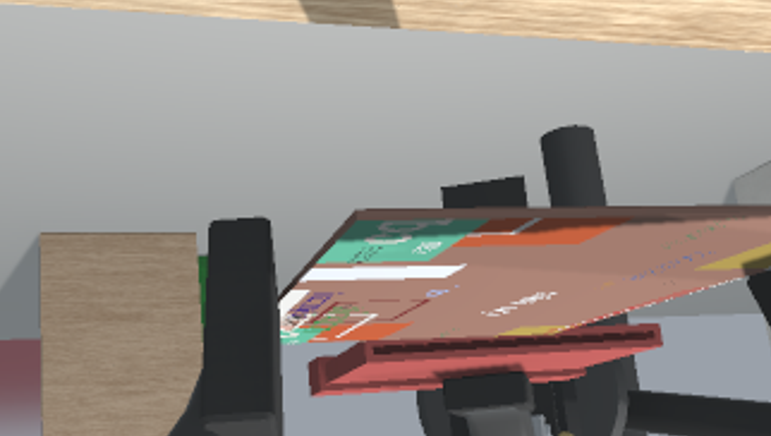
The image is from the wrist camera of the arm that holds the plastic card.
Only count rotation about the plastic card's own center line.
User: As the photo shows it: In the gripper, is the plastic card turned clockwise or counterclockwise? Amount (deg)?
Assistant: clockwise, 1°

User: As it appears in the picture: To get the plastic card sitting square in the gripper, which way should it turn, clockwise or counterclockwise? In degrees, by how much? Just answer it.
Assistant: counterclockwise, 1°

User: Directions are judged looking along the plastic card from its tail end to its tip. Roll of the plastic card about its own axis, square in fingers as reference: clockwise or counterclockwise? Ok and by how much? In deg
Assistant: clockwise, 1°
